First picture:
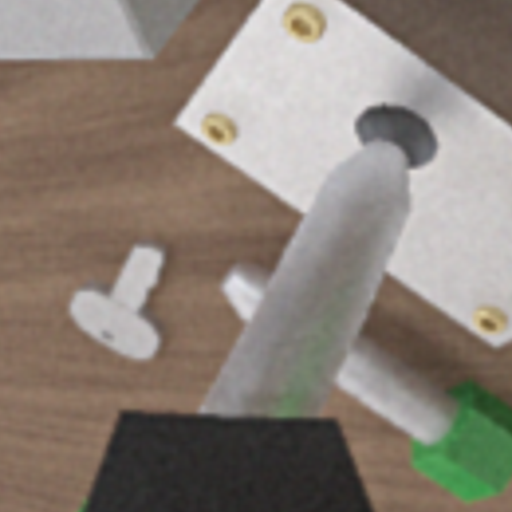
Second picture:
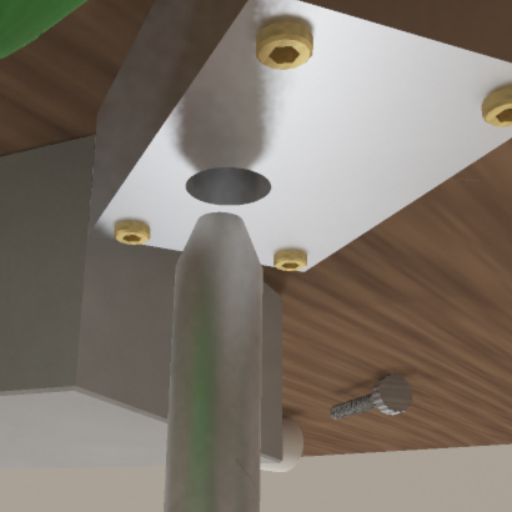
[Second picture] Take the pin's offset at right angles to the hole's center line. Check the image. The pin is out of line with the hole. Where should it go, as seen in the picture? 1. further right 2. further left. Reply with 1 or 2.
1
